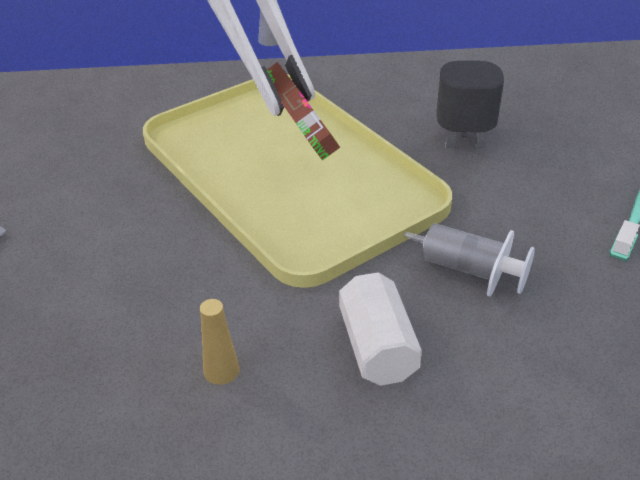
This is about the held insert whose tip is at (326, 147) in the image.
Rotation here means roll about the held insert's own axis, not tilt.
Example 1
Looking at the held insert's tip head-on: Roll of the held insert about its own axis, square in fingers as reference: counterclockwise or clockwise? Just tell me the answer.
Counterclockwise
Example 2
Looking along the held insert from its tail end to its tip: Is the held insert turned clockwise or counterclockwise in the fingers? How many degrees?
Clockwise, 19°
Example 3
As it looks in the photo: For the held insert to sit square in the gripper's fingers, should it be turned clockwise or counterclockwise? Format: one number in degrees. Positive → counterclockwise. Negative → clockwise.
-19
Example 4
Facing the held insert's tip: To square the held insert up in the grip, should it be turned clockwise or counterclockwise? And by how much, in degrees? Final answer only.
Clockwise, 19°
